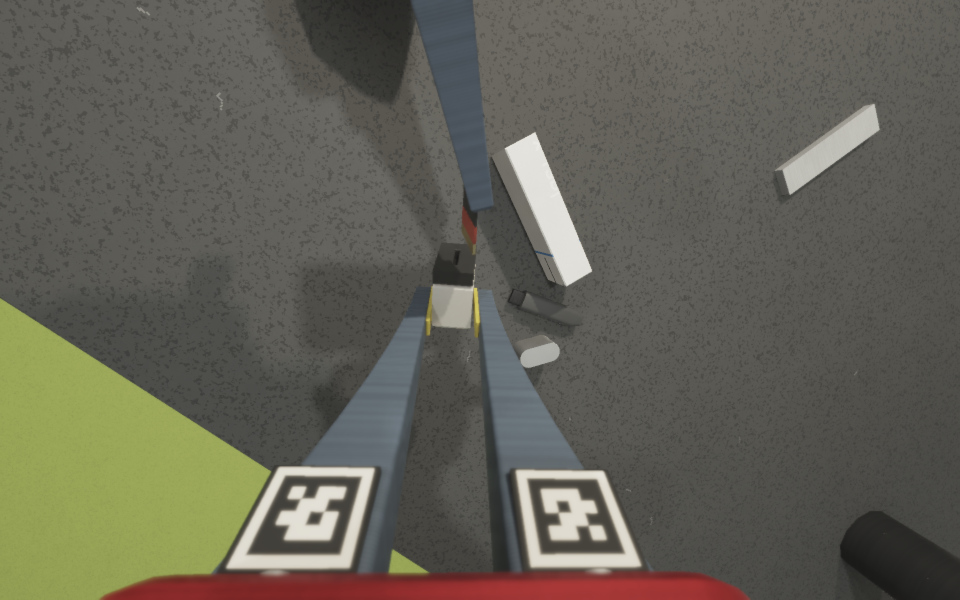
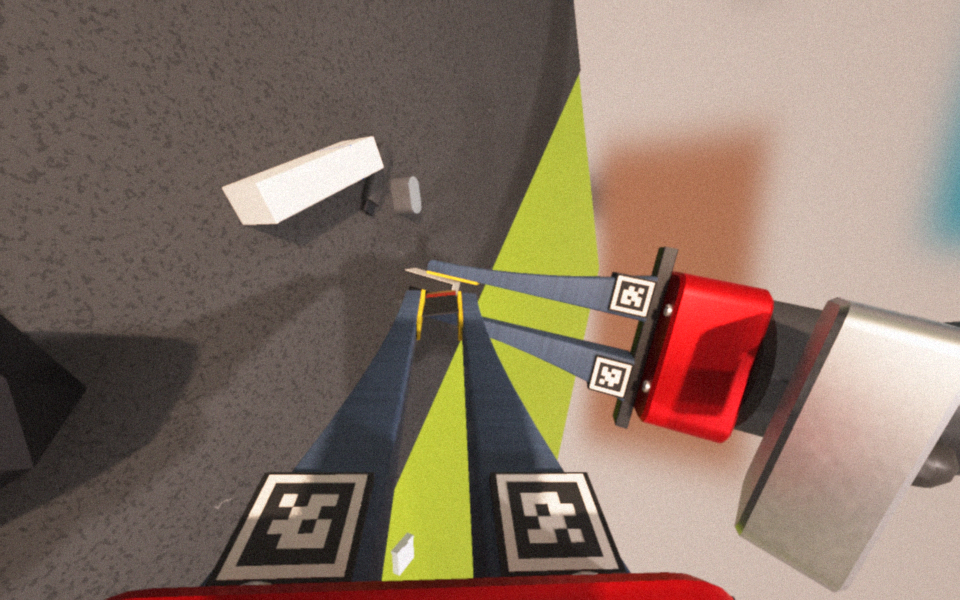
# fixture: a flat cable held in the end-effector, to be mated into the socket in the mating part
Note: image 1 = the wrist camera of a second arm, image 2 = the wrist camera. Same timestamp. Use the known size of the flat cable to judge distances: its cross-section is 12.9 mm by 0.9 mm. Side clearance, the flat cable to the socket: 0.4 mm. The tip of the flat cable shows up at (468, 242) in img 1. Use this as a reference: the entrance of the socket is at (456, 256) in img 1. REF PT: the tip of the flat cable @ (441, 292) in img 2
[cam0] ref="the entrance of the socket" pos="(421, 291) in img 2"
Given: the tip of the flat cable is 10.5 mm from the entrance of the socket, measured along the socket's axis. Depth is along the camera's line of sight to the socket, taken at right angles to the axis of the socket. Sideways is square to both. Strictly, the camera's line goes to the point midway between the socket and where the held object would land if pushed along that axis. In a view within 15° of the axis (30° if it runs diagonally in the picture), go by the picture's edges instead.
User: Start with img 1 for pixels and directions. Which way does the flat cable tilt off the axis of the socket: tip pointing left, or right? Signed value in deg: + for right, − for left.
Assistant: 0
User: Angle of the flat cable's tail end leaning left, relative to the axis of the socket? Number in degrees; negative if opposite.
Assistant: 0
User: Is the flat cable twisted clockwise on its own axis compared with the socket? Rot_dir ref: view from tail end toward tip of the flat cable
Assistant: No
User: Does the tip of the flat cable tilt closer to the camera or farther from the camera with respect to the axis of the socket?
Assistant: Farther
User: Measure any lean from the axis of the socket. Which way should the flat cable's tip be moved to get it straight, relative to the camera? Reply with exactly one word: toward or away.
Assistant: toward
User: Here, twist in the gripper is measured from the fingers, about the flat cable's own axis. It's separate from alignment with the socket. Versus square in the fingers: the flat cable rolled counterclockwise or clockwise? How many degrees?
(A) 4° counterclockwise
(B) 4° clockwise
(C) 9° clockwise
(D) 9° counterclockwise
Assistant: D
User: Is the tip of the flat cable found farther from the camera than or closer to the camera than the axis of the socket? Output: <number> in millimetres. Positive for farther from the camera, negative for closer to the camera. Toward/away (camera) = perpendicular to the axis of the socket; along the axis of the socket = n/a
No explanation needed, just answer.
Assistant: -12.0
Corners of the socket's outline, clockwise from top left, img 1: (455, 249), (460, 249), (457, 264), (452, 264)
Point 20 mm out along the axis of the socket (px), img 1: (458, 202)
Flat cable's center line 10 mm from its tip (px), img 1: (469, 216)
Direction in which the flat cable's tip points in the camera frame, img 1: [-0.06, 0.71, 0.70]
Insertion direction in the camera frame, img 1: [-0.07, 0.86, 0.50]
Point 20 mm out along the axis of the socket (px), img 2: (407, 297)
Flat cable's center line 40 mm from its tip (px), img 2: (440, 312)
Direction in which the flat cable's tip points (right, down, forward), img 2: [-0.09, -0.20, 0.98]
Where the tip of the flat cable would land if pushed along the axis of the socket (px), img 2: (447, 289)
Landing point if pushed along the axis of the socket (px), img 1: (466, 271)
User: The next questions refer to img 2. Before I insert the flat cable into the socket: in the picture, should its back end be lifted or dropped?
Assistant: Lifted
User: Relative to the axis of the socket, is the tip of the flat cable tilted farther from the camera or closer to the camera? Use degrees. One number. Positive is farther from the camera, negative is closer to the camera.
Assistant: 12
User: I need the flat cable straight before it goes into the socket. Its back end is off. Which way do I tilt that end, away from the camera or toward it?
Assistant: Away from the camera.
